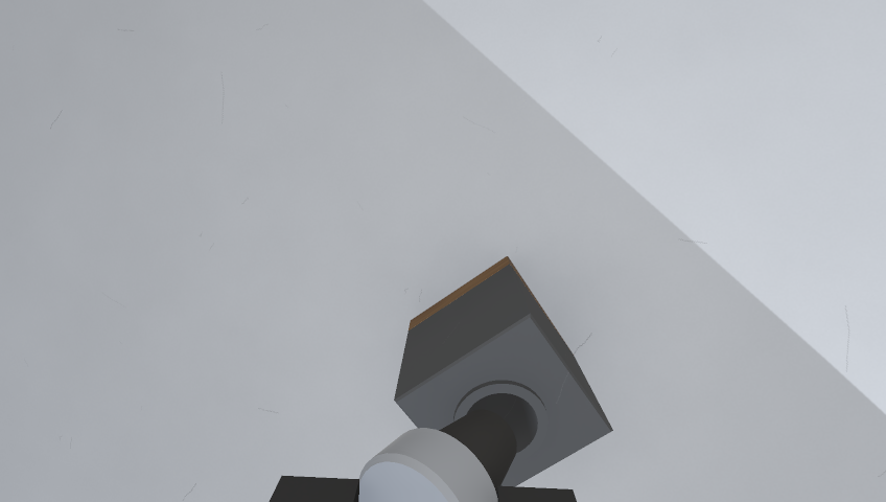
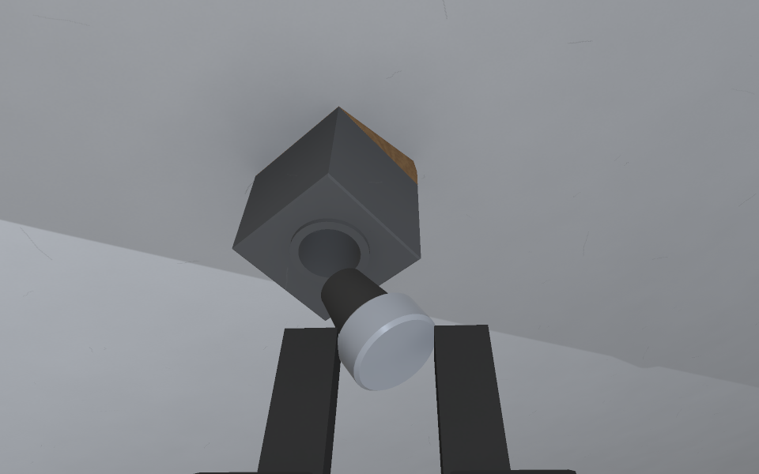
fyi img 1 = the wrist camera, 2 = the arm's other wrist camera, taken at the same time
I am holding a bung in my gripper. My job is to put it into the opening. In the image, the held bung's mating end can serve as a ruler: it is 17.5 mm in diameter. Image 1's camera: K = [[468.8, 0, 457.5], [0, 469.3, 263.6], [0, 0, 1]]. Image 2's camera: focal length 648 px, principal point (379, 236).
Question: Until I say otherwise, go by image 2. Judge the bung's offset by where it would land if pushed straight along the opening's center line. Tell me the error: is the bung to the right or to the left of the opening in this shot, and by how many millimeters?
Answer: To the right, 4.7 millimeters

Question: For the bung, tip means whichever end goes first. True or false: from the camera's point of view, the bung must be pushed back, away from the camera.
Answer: False

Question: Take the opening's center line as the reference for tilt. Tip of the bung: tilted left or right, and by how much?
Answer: Left by 32°

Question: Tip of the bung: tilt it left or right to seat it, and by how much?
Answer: Right by 32°
